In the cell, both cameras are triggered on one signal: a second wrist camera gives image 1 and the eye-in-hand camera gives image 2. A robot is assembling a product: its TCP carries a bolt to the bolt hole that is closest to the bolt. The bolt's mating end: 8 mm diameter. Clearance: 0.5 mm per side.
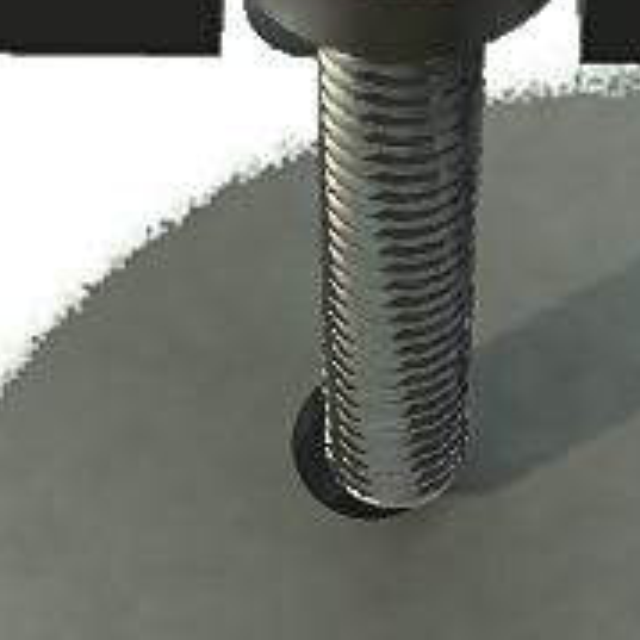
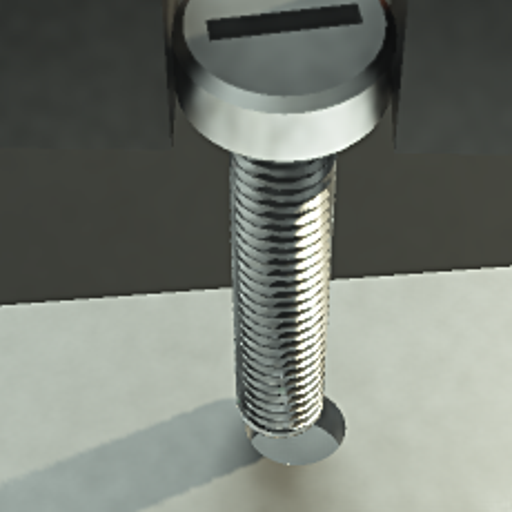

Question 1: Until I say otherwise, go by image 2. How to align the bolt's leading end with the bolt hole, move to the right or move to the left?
Right

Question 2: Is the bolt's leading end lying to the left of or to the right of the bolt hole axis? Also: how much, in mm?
Left, 1.5 mm

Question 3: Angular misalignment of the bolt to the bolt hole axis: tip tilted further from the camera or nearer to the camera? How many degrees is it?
Further, 12°

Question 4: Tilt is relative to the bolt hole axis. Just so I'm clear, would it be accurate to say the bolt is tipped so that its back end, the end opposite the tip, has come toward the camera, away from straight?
Yes

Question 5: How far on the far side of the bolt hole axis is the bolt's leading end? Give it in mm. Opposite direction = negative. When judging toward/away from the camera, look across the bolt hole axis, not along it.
1.0

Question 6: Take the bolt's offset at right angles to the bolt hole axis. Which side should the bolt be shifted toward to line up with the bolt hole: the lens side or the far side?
the lens side

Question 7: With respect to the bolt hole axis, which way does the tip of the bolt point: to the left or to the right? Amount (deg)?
0°
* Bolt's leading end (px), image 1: (395, 448)
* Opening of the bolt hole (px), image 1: (370, 441)
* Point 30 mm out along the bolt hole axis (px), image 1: (358, 215)
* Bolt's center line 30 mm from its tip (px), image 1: (400, 103)
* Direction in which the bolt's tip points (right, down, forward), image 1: [0.00, 0.73, 0.68]
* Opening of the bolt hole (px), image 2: (295, 425)
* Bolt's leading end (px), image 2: (279, 400)
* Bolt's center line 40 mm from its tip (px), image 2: (283, 95)
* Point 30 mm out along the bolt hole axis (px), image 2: (306, 158)
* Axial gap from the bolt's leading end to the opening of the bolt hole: 1.9 mm
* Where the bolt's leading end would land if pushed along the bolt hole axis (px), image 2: (279, 416)
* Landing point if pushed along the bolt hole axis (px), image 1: (396, 460)

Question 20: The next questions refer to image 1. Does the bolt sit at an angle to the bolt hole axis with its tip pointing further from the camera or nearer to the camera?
Nearer

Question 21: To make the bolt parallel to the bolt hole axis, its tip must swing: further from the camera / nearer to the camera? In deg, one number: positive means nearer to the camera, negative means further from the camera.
-12
